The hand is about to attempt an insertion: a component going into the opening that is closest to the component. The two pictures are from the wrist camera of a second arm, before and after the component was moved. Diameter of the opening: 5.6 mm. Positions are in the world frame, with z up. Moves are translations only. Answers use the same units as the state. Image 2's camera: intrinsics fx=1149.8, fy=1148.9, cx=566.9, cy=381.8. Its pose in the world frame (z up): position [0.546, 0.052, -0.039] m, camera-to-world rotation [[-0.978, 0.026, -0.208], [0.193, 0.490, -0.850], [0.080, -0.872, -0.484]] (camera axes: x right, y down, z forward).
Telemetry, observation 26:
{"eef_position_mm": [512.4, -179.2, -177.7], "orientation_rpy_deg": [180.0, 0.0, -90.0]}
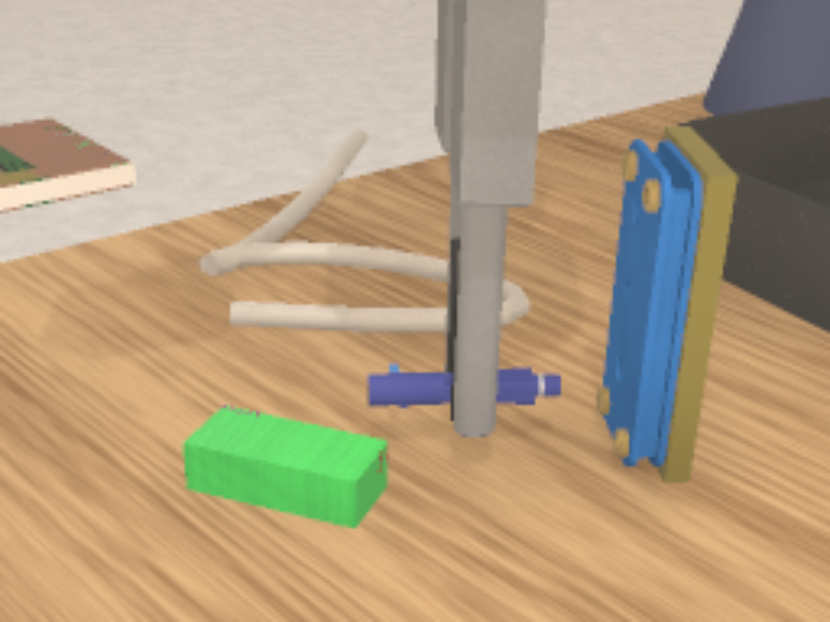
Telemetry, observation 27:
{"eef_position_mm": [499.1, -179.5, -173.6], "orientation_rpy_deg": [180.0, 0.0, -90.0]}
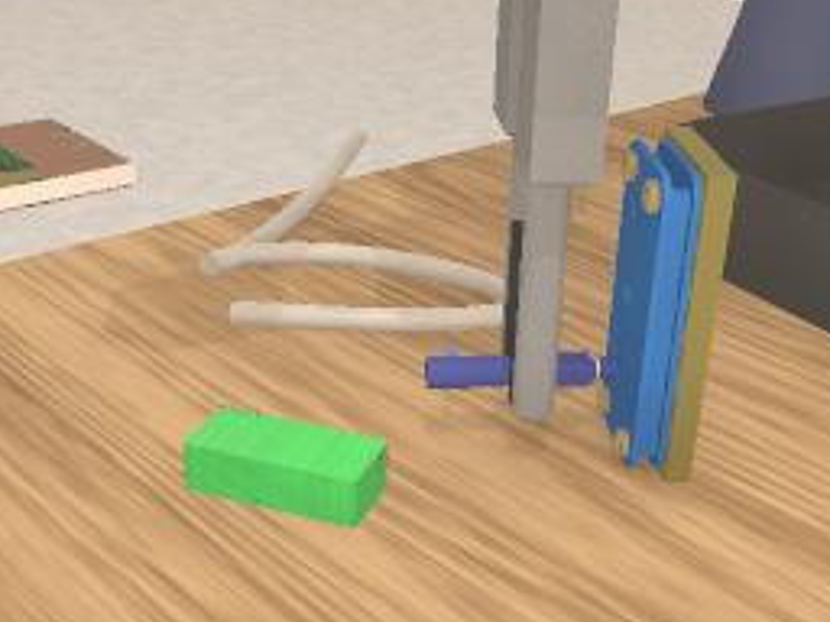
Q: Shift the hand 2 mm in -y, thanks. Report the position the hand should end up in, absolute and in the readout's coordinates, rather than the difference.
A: [499.1, -181.5, -173.6]
